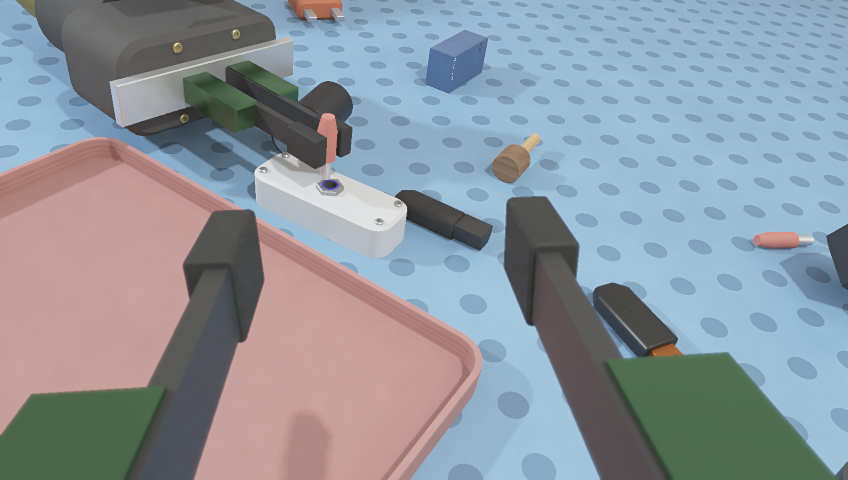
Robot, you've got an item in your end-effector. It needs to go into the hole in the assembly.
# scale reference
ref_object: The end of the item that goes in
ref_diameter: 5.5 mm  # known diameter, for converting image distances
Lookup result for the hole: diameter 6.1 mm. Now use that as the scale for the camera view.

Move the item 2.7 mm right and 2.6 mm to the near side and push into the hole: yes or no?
Yes. It's already straight, so go ahead.
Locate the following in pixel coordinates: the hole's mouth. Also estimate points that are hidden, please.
(330, 184)
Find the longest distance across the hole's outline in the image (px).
13
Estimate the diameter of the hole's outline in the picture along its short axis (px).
7
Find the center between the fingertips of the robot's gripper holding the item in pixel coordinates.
(334, 148)
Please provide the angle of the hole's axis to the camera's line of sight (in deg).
55
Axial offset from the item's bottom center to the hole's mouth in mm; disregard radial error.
1.8 mm
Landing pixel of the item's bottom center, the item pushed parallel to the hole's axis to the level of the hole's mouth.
(324, 181)
